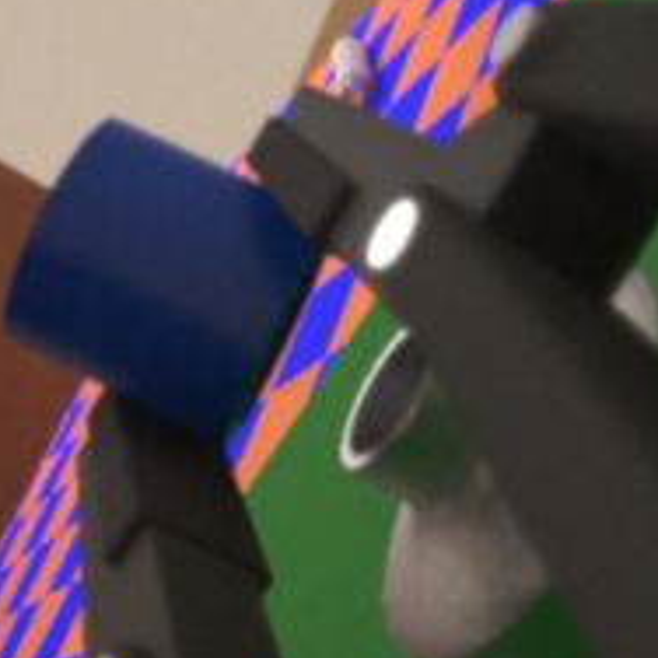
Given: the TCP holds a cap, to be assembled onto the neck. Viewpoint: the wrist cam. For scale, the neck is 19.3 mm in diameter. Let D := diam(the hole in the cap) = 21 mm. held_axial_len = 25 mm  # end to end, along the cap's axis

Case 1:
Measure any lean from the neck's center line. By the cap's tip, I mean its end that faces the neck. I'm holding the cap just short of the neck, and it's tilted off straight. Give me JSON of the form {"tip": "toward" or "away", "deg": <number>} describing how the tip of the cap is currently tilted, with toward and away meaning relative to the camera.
{"tip": "toward", "deg": 16.9}
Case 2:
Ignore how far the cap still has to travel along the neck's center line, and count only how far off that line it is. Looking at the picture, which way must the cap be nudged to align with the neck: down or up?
Up
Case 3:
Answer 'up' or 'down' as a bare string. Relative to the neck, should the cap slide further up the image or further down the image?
up
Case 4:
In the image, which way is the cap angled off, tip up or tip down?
Tip up
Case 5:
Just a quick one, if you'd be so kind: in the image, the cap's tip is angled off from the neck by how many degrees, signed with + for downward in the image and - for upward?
-4.3°
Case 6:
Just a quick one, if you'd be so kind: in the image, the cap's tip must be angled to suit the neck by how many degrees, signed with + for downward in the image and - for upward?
+4.3°
